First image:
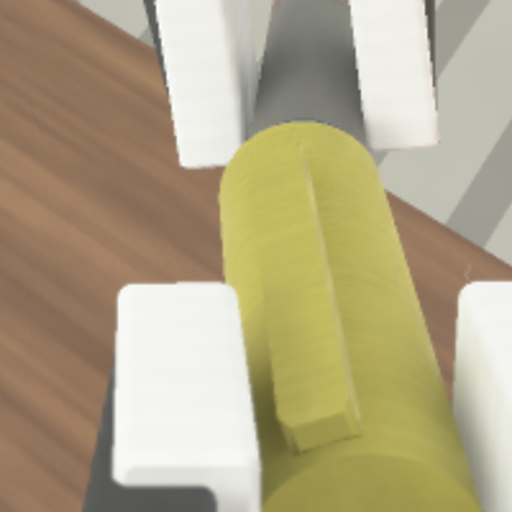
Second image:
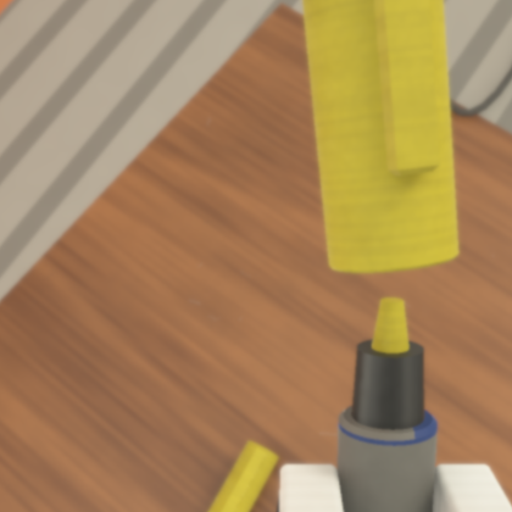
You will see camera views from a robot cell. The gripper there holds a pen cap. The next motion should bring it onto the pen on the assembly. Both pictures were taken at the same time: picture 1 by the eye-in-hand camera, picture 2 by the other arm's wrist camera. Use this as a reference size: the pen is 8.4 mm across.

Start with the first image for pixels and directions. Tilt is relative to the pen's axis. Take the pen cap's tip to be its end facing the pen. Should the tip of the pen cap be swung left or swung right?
It should be swung right.
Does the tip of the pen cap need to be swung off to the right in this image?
Yes.
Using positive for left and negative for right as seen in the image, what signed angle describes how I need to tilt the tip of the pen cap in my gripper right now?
-7°
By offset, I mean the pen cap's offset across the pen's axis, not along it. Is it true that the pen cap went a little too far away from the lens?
No
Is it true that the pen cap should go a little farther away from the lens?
Yes
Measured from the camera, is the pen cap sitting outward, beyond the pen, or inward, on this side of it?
Inward
